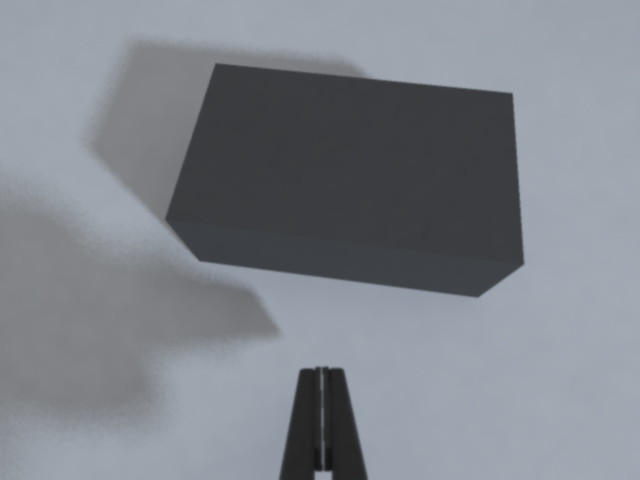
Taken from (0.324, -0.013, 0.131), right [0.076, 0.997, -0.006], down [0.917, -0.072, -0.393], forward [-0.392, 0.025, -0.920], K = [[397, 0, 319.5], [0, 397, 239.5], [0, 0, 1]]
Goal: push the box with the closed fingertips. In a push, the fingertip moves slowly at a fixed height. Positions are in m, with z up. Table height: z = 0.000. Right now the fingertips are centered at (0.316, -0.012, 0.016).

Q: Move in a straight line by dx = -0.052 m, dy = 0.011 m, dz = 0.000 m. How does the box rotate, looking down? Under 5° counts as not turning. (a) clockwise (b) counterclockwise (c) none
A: c

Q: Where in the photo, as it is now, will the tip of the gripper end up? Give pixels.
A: (342, 207)

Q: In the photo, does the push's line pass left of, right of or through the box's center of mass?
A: Through it
